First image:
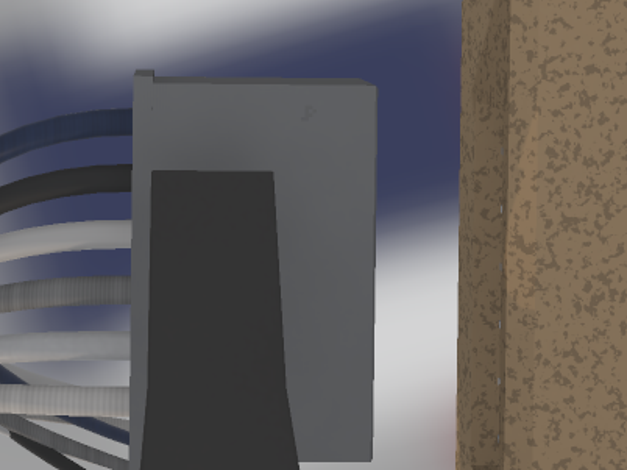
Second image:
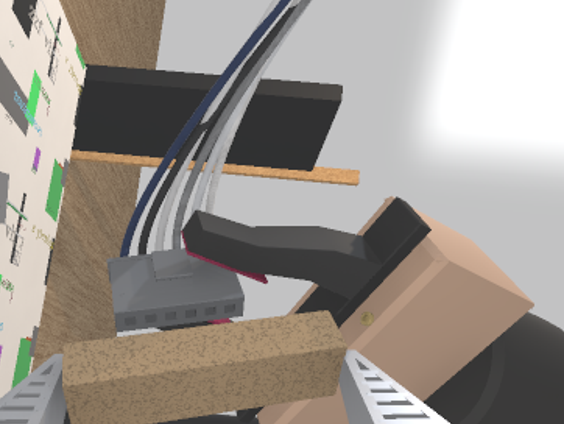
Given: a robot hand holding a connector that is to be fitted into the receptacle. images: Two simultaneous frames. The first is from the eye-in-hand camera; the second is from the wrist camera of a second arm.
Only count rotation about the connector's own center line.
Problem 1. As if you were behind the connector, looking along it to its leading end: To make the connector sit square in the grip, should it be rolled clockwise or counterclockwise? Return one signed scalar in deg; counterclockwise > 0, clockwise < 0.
31
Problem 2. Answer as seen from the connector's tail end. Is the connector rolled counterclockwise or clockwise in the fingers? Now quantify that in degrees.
Clockwise, 31 degrees
